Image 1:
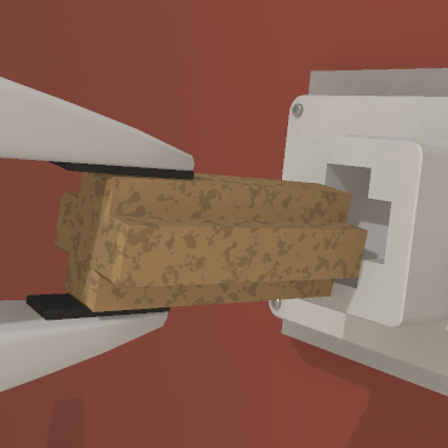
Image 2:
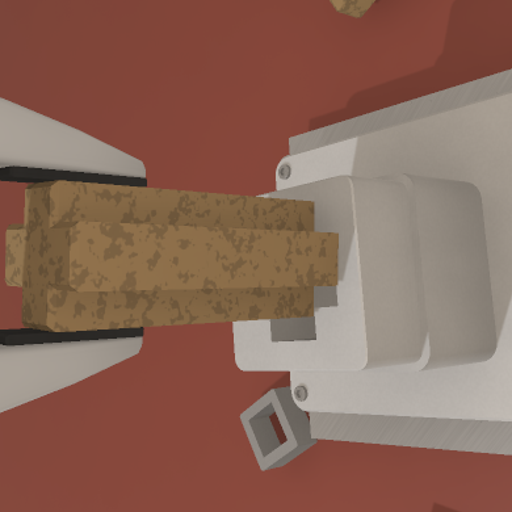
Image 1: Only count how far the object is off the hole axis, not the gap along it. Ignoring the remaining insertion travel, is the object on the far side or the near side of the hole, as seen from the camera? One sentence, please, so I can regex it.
It is on the far side.

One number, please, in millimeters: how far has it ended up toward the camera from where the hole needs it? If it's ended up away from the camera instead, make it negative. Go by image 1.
-4.4 mm

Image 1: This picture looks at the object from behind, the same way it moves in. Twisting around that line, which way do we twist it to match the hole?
Counterclockwise.

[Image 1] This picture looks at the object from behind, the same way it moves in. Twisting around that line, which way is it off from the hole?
Clockwise.

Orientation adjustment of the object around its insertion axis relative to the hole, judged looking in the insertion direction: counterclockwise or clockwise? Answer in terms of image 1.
counterclockwise

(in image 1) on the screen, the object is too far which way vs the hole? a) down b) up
a

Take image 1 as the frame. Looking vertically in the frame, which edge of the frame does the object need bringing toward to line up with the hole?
The top edge
